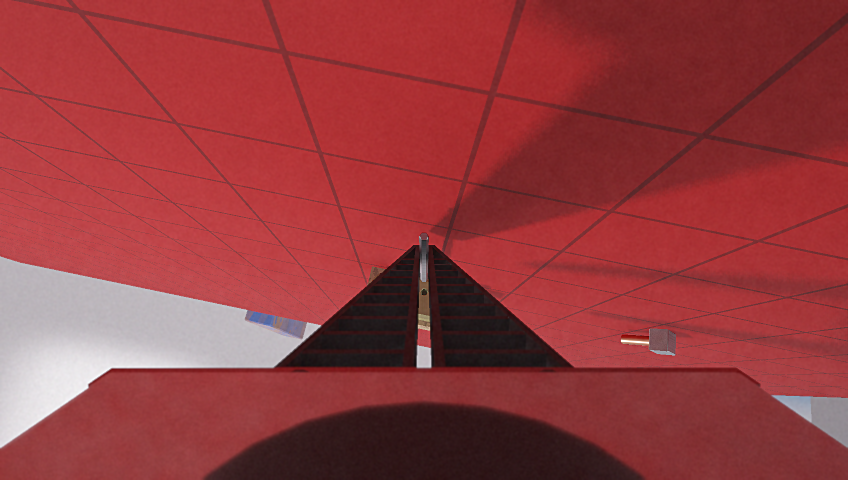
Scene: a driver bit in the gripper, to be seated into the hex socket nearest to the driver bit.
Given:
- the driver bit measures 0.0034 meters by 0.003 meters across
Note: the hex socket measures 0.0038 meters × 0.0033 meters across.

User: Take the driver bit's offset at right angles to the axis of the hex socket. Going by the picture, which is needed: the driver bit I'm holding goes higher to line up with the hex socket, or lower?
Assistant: higher

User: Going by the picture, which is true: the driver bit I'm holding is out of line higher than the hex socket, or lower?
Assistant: lower

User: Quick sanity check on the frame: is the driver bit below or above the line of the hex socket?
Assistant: Below
